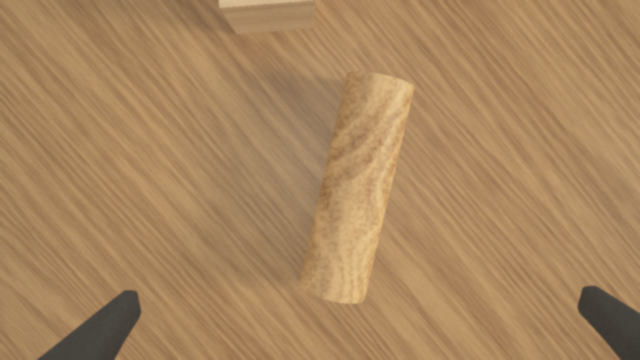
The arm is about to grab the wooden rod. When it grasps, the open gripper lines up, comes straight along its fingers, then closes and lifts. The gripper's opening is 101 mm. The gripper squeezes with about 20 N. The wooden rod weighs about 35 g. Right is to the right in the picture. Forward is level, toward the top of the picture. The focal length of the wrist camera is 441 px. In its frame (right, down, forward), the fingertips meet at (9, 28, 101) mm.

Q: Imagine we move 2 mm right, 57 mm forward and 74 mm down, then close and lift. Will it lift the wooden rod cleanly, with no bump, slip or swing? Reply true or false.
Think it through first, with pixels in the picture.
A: Open fingertips: (218, 94) and (477, 92)
Their height above the table: 28 mm
Way in: clear.
The fingers overlap it by 2 mm from their tips.
They meet a corner or a slope.
That's too steep for friction to hold.
Answer: false

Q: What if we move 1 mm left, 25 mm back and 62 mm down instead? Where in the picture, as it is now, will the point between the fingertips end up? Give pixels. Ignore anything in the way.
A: (339, 311)

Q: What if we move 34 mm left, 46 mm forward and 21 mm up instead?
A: (180, 81)

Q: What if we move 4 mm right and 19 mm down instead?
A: (366, 276)

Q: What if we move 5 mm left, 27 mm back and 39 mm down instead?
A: (331, 341)
